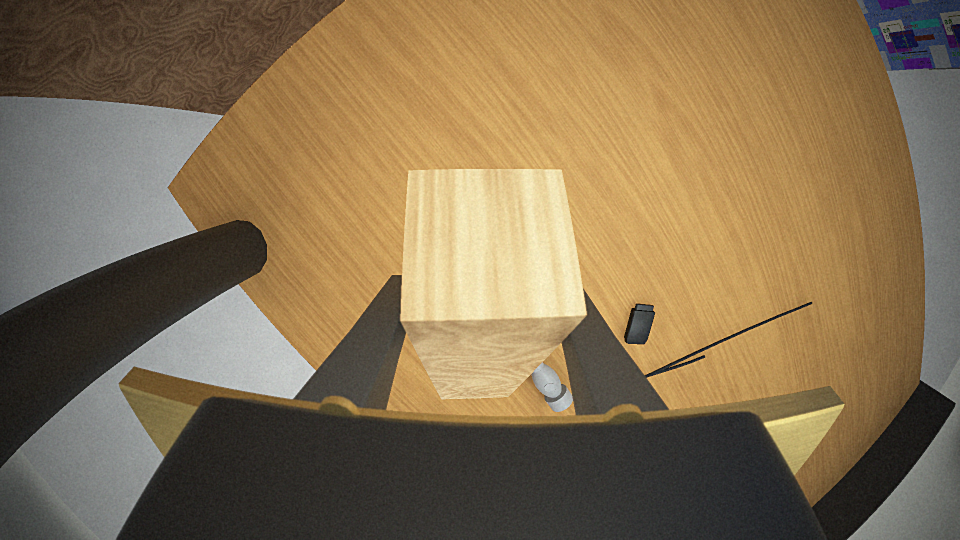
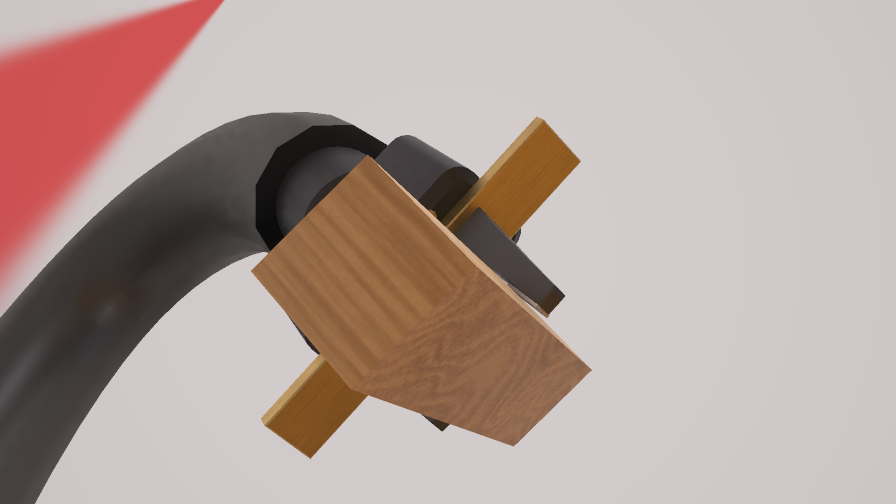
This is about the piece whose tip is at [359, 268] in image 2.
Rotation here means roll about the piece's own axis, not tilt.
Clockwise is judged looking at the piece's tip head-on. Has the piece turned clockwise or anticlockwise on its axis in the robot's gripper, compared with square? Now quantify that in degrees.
4.1 degrees clockwise
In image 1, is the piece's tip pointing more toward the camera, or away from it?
Away
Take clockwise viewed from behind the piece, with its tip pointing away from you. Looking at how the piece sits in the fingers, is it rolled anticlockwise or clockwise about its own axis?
Anticlockwise
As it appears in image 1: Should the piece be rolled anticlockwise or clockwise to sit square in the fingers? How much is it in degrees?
4.1 degrees clockwise
